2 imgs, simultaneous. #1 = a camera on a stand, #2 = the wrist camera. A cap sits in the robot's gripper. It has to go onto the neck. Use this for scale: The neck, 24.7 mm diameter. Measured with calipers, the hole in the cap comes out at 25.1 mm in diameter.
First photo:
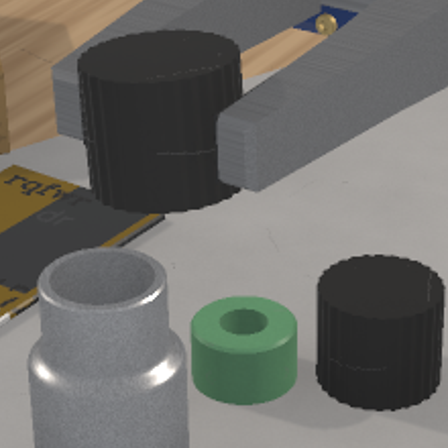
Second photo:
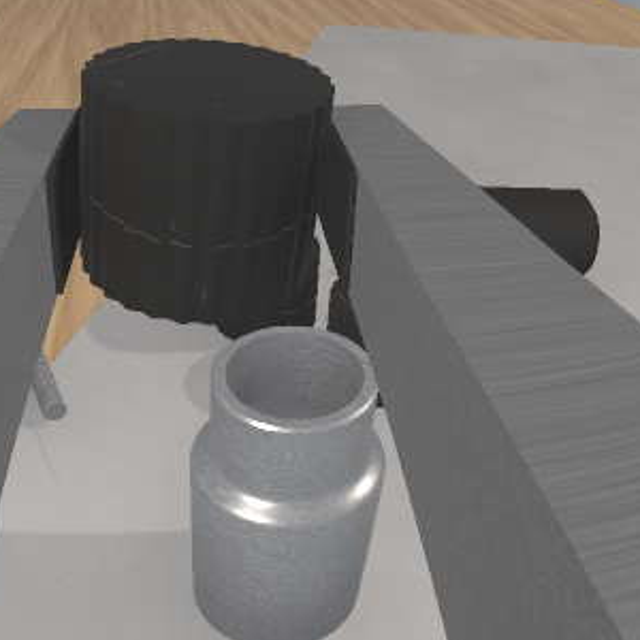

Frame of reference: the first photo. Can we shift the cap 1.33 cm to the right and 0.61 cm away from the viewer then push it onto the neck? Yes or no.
No. That move goes the wrong way. Tilt the cap's rear end 3° to the right and 4° toward the viewer, pivoting on its leading end. Shift the cap 1.33 cm to the left and 0.61 cm away from the viewer. Then guide it straight on.
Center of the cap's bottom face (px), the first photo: (169, 181)
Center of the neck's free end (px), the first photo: (102, 277)
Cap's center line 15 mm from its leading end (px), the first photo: (162, 103)
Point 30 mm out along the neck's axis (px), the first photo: (93, 134)
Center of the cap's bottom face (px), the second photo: (194, 255)
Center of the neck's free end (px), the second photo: (295, 373)
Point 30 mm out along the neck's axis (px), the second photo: (306, 190)
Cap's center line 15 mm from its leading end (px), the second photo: (203, 147)
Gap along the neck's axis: 2.28 cm
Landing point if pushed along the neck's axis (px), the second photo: (196, 391)
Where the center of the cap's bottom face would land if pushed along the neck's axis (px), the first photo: (173, 290)
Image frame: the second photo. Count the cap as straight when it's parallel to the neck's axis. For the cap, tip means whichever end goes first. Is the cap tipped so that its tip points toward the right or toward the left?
Its tip points toward the left.
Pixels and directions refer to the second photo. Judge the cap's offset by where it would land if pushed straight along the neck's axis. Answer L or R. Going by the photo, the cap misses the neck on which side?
L
